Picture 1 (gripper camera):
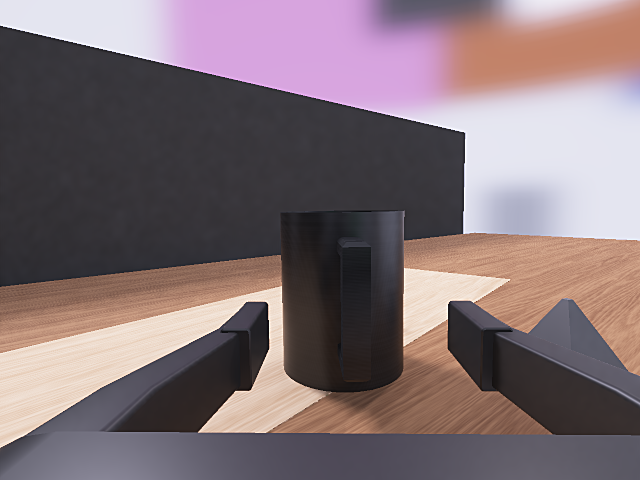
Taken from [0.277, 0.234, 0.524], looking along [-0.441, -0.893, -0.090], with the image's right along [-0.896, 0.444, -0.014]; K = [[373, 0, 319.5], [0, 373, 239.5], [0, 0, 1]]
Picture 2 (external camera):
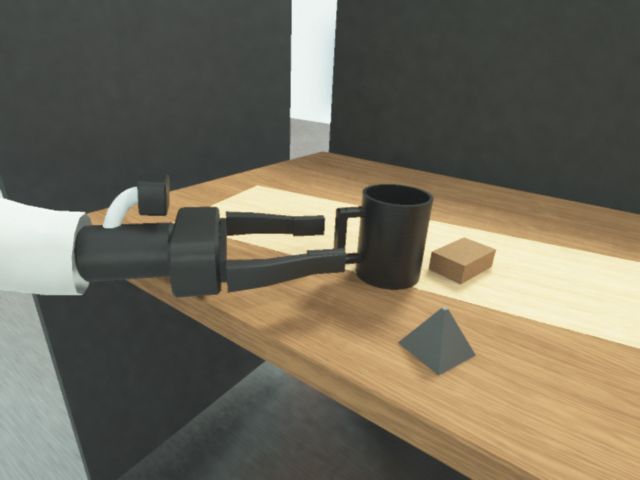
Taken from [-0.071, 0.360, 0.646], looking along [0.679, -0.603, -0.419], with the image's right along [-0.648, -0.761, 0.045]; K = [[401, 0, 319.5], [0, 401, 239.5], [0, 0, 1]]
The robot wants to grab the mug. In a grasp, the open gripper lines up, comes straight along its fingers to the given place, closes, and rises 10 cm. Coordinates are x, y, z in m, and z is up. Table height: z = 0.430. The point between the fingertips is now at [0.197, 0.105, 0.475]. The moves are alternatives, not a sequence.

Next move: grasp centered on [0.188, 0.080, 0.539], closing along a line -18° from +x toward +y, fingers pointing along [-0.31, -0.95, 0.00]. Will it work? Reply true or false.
false

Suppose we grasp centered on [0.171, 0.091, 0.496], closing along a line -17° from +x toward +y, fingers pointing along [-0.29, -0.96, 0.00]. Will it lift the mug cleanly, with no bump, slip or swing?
Yes.

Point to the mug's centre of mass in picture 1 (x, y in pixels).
[343, 301]

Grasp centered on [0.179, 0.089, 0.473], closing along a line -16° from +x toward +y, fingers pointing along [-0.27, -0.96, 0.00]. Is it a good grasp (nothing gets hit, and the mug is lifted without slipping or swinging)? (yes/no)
yes

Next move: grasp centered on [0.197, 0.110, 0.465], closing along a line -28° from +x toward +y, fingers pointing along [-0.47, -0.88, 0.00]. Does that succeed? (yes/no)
no

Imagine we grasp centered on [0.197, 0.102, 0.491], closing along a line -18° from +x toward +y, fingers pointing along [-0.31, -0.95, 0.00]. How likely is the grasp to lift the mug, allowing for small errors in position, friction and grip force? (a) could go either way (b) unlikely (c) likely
a
